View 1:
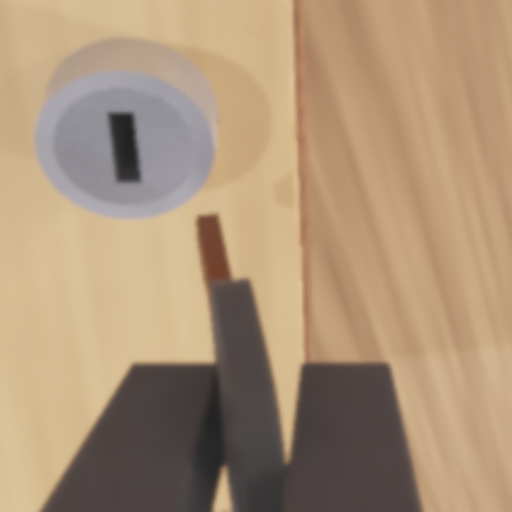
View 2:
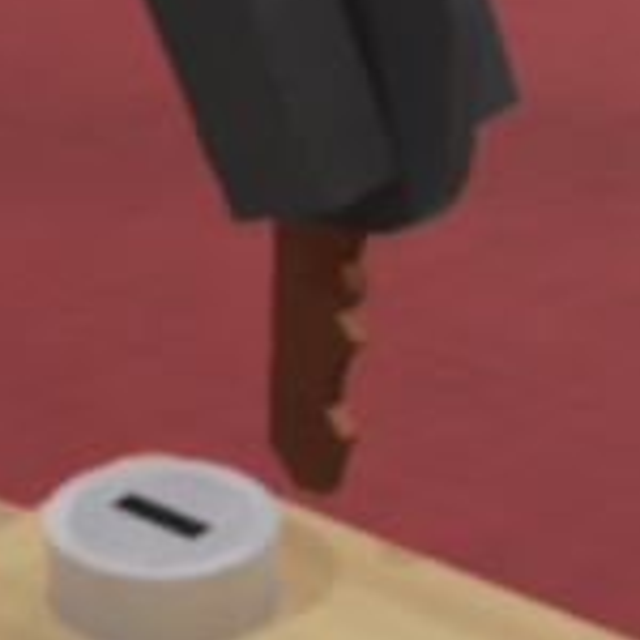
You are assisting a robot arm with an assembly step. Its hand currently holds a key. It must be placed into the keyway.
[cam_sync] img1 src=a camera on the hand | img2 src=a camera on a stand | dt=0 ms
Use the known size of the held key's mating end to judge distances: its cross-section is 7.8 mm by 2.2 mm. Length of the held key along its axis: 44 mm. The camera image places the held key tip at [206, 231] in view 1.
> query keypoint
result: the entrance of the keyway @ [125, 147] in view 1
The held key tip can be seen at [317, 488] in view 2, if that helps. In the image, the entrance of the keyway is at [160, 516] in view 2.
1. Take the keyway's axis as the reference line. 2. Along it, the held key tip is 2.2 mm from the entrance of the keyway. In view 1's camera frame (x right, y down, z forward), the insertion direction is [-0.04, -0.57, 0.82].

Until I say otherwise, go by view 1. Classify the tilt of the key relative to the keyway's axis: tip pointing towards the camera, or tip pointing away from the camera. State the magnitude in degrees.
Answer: 6° away
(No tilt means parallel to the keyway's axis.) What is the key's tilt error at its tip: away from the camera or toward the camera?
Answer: The tip is off by 6° away from the camera.
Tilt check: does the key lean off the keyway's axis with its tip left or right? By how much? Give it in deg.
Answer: 8° left
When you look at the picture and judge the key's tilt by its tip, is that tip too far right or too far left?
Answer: The tip is too far left.
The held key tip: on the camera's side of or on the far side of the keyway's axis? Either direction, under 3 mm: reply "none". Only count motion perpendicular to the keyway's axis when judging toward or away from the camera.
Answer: Far side
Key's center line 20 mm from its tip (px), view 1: [231, 352]
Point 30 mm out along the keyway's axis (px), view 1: [85, 355]
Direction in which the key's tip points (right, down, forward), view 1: [-0.21, -0.49, 0.85]
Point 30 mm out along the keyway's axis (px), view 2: [147, 148]
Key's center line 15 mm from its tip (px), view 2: [323, 293]
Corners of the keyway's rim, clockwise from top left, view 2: [107, 505], [130, 492], [214, 527], [192, 541]
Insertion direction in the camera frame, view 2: [0.07, 0.94, 0.34]
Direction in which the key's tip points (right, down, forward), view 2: [0.00, 0.98, 0.18]
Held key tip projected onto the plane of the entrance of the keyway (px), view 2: [318, 515]
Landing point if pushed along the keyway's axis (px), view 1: [208, 218]
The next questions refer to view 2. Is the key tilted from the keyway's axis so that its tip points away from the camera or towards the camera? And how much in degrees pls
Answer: 10° towards
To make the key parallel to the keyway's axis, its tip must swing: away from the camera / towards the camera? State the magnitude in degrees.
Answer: 10° away
